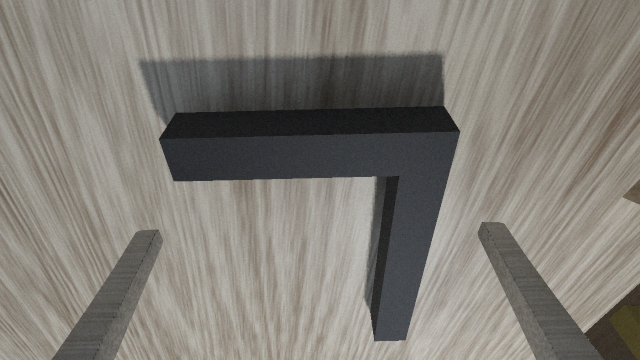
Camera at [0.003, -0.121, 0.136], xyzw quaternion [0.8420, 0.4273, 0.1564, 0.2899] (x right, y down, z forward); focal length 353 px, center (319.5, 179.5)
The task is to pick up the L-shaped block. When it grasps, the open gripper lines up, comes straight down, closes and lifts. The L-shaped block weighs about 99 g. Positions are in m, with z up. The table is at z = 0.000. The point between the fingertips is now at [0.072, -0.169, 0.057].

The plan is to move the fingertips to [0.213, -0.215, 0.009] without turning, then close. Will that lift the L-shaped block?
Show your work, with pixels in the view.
Open fingertips: [310, 324] and [461, 321]
Their height above the table: 0.009 m
Way in: clear.
The fingers overlap it by 0.012 m from their tips.
Width at the pads: 0.020 m
Once gripped, the pads press on it head-on.
Weight: about 99 g
Center of mass: [365, 215], 0.106 m horizontally from the middle of where it's gripped
The pads can hold that.
Answer: Yes.

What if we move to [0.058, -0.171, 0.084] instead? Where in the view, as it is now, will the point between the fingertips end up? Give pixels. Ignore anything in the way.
[284, 283]

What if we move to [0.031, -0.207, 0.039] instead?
[159, 175]

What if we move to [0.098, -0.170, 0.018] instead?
[351, 202]

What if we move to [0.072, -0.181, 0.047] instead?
[292, 225]
